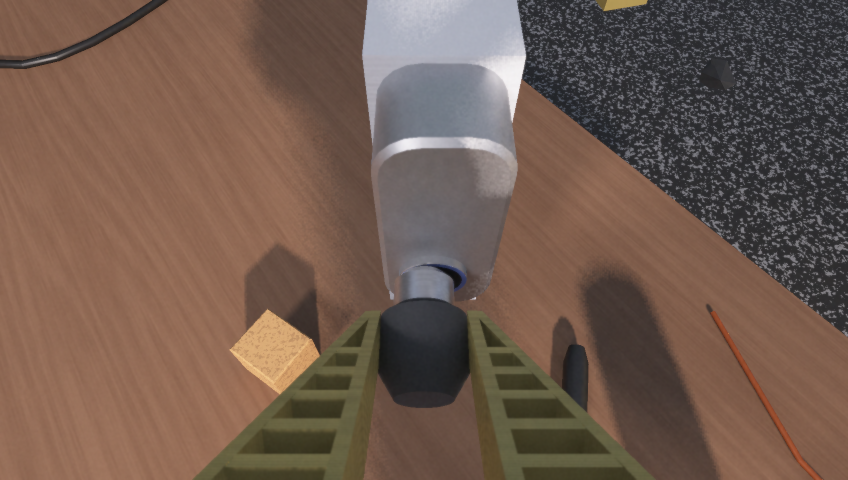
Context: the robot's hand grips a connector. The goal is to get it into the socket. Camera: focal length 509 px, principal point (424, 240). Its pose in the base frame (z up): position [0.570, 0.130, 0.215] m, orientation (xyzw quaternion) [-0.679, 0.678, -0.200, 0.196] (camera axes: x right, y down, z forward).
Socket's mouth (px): (432, 280)
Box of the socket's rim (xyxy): [404, 266, 461, 293]
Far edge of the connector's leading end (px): (424, 285)
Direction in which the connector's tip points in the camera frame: [0.00, -0.84, 0.54]
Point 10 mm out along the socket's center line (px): (433, 309)
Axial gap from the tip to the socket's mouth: 2 mm
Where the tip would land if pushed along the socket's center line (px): (424, 270)
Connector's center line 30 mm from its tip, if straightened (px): (424, 374)
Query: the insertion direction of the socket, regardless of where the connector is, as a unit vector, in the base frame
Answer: [1.00, 0.00, 0.00]
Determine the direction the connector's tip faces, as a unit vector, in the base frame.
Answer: [1.00, 0.00, 0.00]
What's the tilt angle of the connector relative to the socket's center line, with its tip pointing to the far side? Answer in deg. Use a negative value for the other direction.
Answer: 0
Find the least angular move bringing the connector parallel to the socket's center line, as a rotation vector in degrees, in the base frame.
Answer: [0, 0, 0]
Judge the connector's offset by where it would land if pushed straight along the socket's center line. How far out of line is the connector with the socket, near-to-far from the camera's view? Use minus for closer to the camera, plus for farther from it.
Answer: -7 mm
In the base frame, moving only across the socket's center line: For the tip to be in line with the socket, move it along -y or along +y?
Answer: -y
